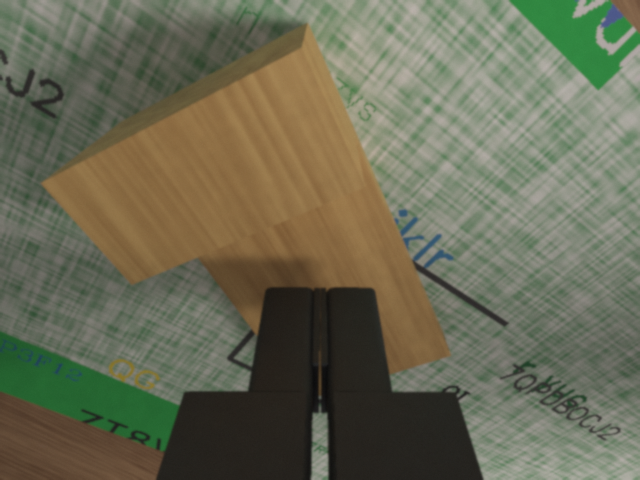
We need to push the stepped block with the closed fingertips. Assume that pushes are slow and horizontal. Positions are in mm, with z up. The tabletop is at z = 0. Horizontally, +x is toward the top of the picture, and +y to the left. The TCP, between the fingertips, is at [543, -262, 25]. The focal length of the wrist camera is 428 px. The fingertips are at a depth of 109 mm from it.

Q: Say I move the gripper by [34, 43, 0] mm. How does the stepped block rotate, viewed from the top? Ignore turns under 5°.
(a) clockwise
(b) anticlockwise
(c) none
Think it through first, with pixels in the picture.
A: The push goes from [320, 310] to [117, 188].
In the picture, it goes mostly left.
The center of mass is at [279, 223]. Projected to the push's height, it's at [275, 250].
The push's line passes below the center of mass.
Pushing left, below the center of mass, turns it clockwise.
Answer: a

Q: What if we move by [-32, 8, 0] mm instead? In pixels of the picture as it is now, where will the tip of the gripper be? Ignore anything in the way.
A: [292, 392]
